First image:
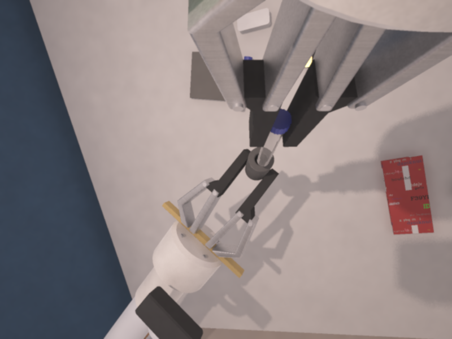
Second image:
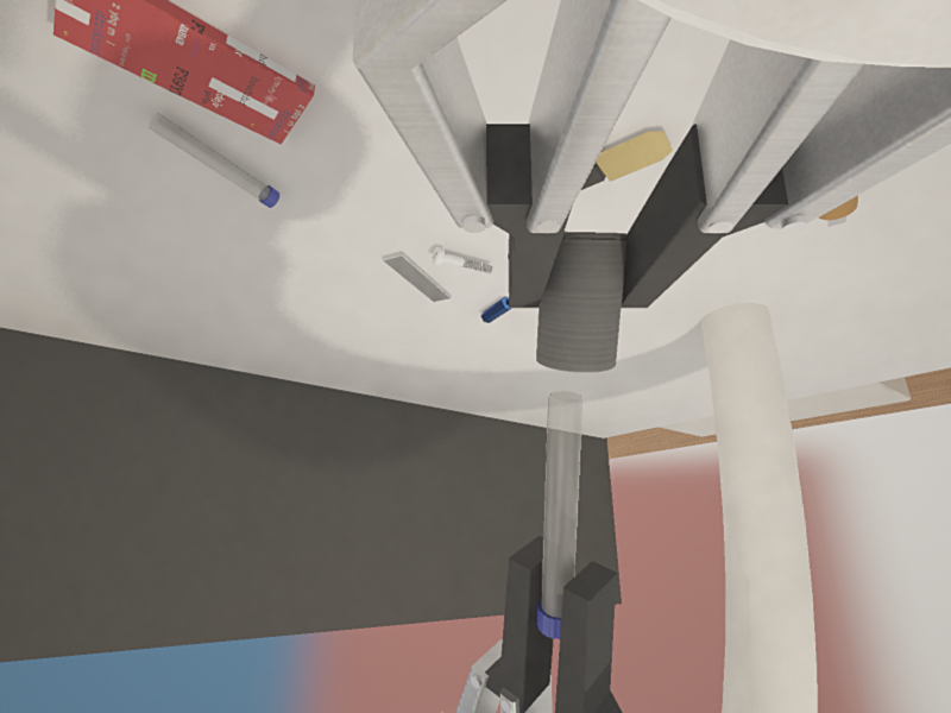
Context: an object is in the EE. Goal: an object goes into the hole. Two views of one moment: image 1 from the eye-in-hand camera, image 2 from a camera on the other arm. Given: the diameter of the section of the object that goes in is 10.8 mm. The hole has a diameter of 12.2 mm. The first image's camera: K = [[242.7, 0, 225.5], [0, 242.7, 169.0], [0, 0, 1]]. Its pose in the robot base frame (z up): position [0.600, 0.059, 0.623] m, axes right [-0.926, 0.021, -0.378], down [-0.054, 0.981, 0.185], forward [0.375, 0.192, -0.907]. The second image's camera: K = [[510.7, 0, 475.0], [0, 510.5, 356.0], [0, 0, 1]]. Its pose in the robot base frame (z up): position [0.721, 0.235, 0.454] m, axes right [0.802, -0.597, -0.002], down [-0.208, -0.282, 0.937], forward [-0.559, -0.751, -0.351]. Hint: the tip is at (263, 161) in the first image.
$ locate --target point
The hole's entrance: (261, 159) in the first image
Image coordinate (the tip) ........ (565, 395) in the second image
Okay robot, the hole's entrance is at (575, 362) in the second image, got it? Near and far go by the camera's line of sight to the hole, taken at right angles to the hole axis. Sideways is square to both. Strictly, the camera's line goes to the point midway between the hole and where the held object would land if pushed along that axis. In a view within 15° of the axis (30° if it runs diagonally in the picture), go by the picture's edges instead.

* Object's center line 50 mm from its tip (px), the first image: (271, 140)
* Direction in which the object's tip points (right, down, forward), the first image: [0.03, 0.26, 0.97]
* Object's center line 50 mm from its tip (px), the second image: (559, 538)
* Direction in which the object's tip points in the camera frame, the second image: [0.00, -0.98, -0.21]
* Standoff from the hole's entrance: 10 mm
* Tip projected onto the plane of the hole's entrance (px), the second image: (567, 365)
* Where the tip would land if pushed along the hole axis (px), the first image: (261, 164)

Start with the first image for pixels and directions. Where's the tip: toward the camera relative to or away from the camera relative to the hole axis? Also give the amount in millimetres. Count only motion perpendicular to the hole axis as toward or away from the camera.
Toward, 4 mm

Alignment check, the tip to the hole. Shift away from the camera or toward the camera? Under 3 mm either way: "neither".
Away

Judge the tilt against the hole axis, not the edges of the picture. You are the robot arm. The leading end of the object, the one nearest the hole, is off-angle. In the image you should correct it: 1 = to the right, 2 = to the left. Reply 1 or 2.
2

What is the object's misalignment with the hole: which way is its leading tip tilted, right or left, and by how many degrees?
Right, 2 degrees

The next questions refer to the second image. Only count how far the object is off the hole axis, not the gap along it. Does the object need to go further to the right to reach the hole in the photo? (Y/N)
Y

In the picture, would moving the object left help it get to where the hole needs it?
No
